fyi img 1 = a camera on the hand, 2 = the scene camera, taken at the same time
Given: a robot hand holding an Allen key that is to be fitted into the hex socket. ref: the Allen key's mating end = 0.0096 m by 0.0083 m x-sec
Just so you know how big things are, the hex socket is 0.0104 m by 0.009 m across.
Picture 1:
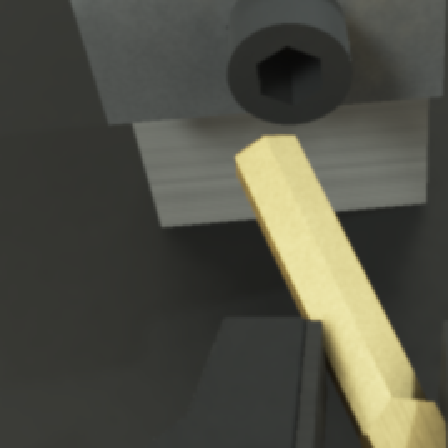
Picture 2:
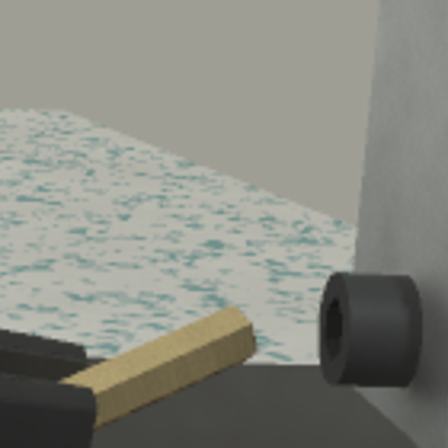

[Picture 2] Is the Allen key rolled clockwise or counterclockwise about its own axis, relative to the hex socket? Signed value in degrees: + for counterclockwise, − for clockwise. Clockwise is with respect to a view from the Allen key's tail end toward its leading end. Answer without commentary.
-1
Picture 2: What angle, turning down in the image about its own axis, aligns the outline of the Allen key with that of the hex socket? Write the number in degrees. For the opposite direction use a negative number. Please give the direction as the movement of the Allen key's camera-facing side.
-1
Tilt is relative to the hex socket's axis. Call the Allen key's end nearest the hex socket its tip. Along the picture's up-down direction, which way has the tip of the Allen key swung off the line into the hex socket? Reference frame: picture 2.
Upward
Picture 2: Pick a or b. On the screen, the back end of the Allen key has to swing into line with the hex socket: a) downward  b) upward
b
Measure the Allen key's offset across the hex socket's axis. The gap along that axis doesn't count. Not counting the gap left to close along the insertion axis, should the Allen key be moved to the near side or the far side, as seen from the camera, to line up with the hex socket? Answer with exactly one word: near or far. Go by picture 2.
near
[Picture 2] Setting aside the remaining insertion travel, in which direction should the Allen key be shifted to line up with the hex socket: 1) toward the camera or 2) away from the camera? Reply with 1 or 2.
1
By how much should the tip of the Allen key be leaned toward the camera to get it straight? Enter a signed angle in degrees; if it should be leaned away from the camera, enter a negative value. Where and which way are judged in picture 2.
16°
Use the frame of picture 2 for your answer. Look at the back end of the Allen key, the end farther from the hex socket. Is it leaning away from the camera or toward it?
Toward it
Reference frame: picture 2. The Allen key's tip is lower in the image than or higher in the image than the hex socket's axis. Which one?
Lower
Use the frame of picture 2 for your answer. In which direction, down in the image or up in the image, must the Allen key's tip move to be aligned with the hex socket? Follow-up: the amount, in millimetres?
1.0 mm up
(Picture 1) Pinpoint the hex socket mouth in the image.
(290, 76)
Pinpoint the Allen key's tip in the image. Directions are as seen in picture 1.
(264, 152)
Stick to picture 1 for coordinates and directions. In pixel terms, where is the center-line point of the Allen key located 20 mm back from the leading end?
(326, 281)
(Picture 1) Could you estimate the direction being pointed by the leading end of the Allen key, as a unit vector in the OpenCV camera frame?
[-0.42, -0.83, 0.36]
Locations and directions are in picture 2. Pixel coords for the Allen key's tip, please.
(242, 331)
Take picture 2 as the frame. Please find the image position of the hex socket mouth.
(333, 328)
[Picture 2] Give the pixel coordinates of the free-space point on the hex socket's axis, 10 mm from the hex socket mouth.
(271, 326)
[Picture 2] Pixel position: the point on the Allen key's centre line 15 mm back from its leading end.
(162, 367)
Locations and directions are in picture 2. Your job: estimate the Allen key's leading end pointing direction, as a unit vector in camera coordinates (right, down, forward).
[0.80, -0.33, 0.50]
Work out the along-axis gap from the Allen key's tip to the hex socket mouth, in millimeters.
13.5
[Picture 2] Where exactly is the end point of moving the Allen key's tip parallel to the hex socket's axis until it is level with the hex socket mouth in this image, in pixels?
(325, 334)
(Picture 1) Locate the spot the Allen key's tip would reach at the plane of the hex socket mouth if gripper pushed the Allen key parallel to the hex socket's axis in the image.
(262, 90)
